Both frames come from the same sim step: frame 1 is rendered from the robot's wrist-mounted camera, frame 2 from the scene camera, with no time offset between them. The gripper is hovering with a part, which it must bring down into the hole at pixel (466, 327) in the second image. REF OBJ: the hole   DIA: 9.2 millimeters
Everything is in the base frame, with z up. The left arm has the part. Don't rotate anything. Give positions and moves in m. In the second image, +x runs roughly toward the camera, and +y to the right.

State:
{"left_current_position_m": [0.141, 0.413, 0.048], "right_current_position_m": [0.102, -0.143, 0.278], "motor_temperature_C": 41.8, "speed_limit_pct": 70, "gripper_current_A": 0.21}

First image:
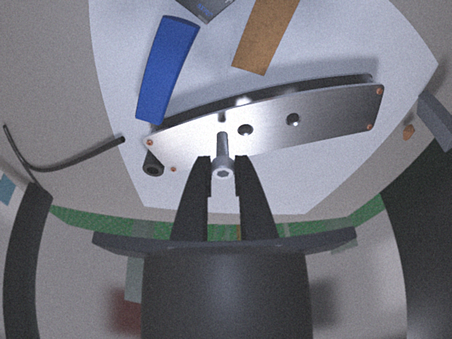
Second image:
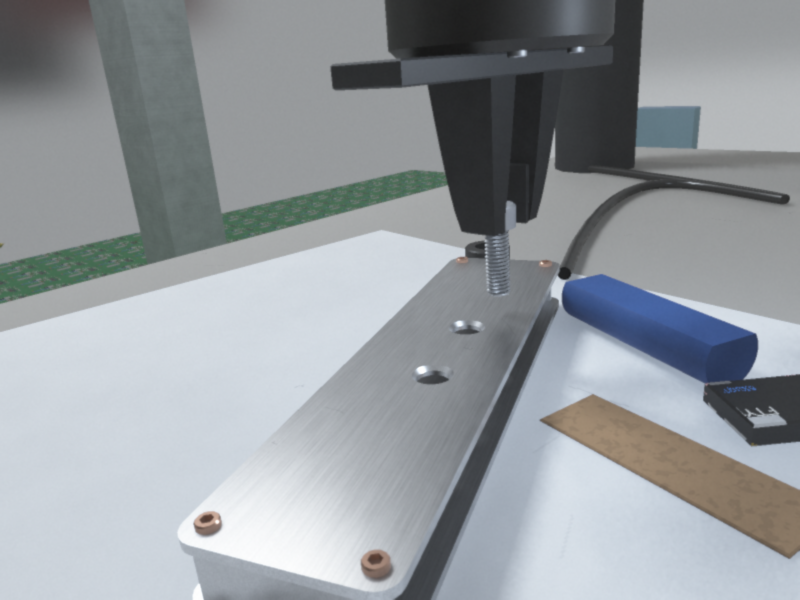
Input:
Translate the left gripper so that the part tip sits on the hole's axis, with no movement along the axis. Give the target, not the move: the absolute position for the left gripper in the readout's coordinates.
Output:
[0.153, 0.403, 0.048]
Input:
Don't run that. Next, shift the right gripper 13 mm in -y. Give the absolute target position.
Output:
[0.102, -0.156, 0.278]
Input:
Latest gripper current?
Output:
0.21 A
